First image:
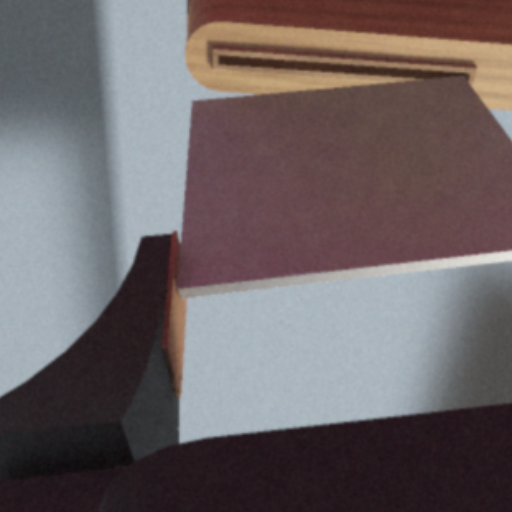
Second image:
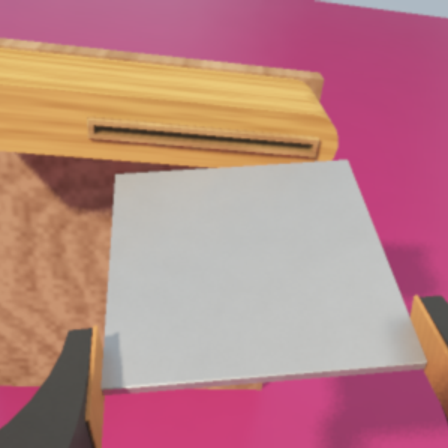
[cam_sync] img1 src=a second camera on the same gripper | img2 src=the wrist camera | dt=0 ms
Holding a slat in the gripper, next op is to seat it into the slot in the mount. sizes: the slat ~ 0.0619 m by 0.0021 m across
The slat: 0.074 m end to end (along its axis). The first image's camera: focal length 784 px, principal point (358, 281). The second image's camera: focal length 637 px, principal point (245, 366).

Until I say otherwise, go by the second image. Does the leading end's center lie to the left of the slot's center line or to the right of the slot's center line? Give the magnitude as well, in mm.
Right, 5 mm
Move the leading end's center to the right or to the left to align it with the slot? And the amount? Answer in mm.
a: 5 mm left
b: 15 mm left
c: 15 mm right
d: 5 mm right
a
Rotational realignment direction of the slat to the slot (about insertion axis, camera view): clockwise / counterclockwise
clockwise
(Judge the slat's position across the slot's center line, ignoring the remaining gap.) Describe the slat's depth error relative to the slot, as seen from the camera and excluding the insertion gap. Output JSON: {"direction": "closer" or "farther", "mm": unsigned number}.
{"direction": "farther", "mm": 3}
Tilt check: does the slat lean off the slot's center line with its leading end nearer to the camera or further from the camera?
Nearer
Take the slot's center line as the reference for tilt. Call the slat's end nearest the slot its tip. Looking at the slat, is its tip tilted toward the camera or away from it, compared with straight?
toward
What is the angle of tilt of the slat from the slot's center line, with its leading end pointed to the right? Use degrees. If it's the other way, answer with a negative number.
+2.6
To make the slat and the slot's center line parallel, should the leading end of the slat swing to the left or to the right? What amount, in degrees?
Left, 2.6 degrees
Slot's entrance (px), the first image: (347, 69)
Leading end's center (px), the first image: (330, 92)
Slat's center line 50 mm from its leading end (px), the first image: (363, 194)
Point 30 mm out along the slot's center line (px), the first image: (363, 131)
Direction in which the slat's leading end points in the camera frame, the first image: [-0.15, -0.56, 0.82]
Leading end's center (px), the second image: (232, 170)
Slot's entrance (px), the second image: (206, 139)
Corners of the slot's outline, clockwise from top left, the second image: (94, 125), (313, 144), (311, 152), (94, 134)
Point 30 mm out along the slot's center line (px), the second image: (215, 186)
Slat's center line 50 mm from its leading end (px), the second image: (252, 294)
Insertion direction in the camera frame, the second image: [-0.12, -0.65, 0.75]
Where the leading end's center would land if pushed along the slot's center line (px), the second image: (226, 146)
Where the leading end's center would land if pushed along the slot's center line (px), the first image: (324, 61)
